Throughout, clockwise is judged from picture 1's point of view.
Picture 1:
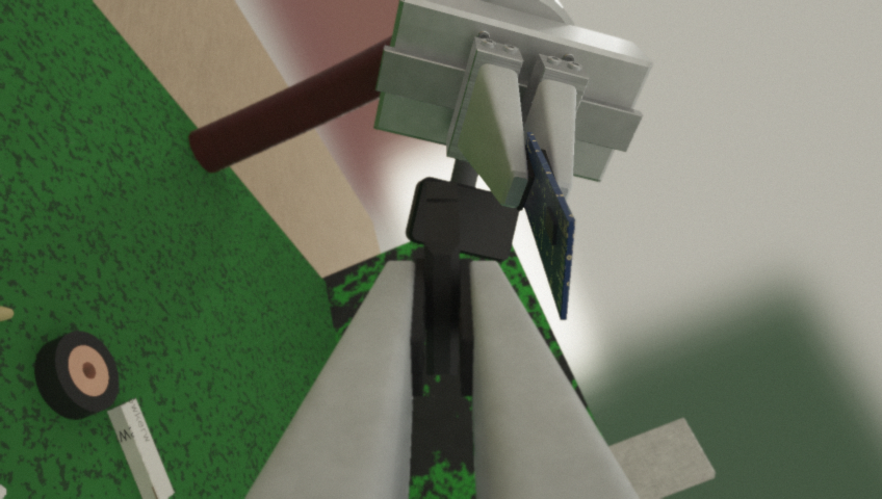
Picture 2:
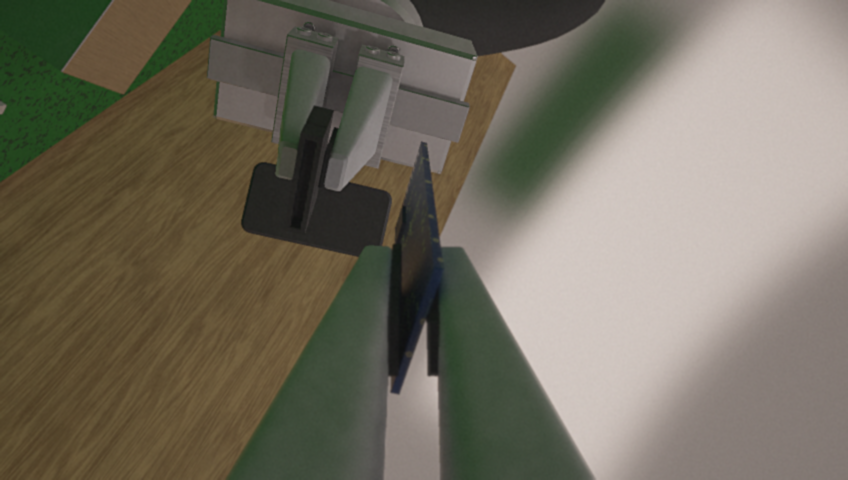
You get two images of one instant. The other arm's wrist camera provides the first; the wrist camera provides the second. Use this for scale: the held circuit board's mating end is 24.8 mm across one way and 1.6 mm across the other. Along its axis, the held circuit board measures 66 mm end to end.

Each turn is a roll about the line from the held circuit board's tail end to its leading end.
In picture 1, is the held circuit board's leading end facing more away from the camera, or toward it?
Toward
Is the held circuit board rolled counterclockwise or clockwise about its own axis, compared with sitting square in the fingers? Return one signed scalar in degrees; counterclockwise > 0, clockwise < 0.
16
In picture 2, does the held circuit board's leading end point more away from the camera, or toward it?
Away
